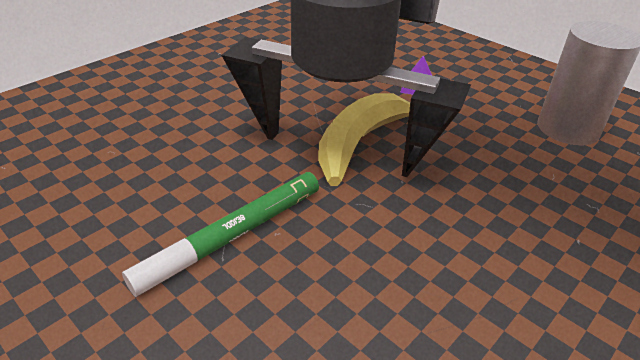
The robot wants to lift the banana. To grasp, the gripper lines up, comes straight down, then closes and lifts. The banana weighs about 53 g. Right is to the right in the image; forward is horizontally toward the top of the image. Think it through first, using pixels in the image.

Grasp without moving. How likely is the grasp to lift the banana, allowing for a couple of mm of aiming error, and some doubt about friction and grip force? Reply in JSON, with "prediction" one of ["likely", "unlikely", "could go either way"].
Open fingertips: [275, 136] and [403, 171]
Their height above the table: 8 mm
Way in: clear.
The fingers overlap it by 17 mm from their tips.
Width at the pads: 29 mm
Once gripped, the pads press on it about 5° from head-on.
Weight: about 53 g
Center of mass: [358, 126], 35 mm horizontally from the middle of where it's gripped
The pads can hold that.
Answer: {"prediction": "likely"}
